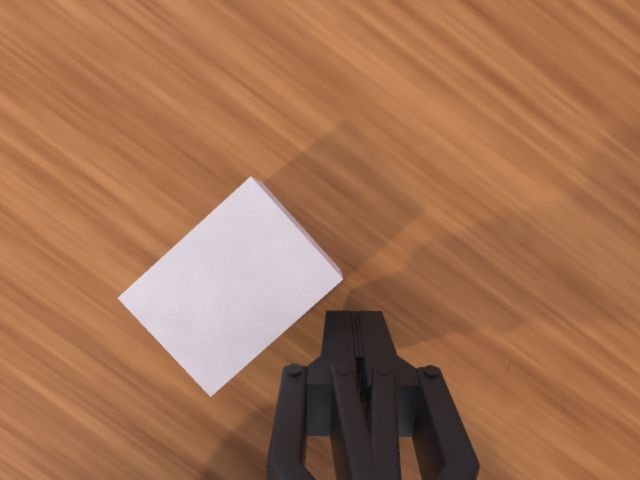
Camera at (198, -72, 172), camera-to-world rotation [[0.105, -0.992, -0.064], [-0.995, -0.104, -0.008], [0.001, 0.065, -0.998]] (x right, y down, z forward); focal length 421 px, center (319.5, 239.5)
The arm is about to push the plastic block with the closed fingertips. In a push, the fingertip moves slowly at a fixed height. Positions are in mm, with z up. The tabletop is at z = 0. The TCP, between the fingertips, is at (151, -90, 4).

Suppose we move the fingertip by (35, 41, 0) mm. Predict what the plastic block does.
It slides, and turns counterclockwise by about 30° (seen from above).
